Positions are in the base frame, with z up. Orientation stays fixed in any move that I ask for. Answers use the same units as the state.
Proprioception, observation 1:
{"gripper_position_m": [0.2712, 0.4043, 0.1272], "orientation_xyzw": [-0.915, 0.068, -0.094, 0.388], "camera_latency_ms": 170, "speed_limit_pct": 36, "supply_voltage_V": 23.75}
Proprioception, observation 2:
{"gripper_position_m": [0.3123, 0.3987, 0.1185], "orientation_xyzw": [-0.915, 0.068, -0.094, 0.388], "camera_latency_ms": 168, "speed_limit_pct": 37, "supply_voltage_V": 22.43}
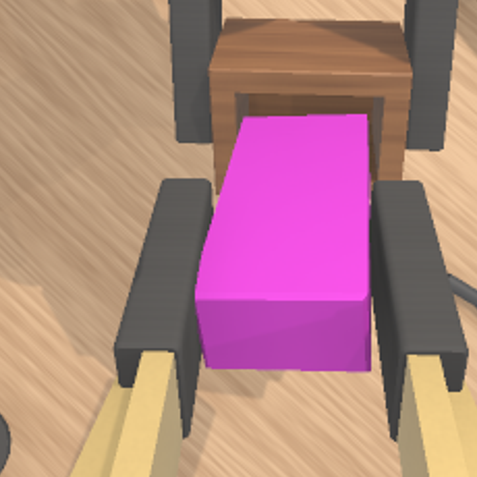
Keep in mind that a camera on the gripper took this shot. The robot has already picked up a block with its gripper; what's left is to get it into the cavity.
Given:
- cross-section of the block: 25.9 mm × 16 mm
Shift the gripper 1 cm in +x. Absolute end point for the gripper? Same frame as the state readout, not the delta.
[0.3223, 0.3987, 0.1185]
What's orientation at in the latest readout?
[-0.915, 0.068, -0.094, 0.388]
